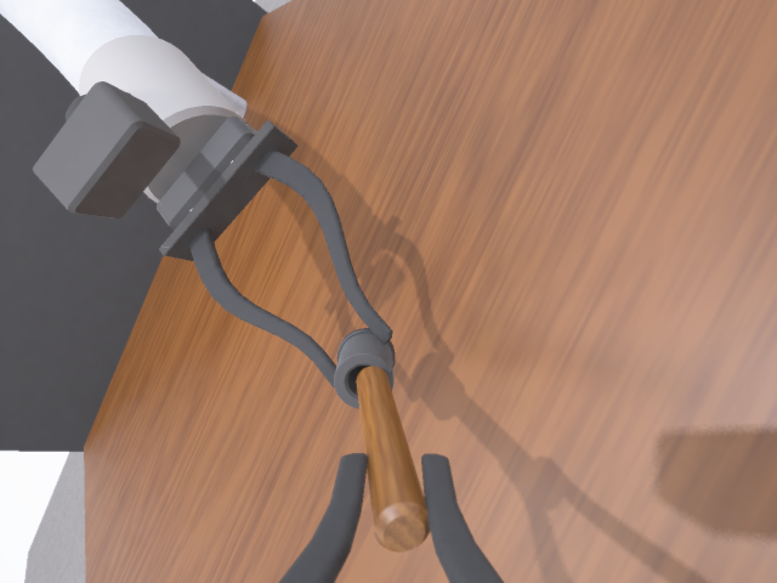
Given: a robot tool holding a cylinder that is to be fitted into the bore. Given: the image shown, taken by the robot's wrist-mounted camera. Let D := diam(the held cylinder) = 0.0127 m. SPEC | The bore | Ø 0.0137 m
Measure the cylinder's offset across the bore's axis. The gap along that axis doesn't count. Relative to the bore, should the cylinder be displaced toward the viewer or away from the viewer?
Away from the viewer
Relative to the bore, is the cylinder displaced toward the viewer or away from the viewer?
Toward the viewer
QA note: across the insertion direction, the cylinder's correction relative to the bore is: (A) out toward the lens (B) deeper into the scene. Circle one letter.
B
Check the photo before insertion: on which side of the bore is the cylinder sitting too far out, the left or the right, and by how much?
The right, 3.2 mm
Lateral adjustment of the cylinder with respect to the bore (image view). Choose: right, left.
Left
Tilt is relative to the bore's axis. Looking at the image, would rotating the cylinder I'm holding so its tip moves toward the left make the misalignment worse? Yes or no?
Yes
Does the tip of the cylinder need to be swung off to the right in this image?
Yes.
